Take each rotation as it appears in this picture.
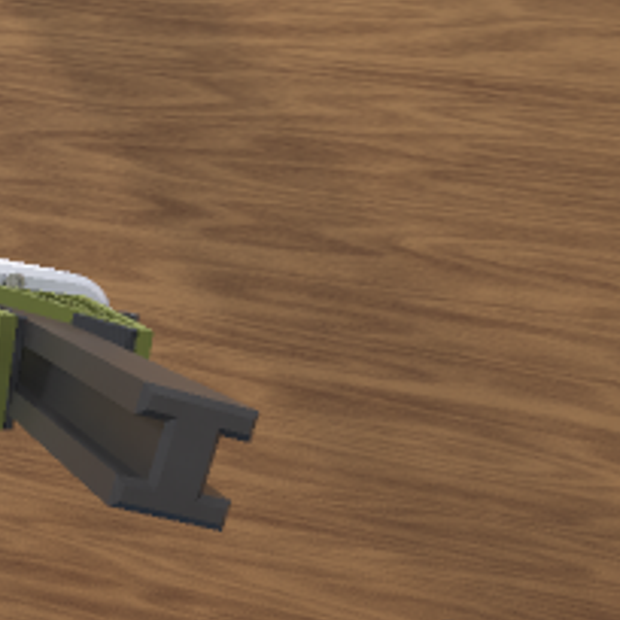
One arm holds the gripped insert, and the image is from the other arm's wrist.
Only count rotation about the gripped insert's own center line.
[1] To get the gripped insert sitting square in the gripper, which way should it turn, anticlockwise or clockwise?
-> anticlockwise
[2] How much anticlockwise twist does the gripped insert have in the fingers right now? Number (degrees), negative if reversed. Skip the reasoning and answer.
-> -7.8
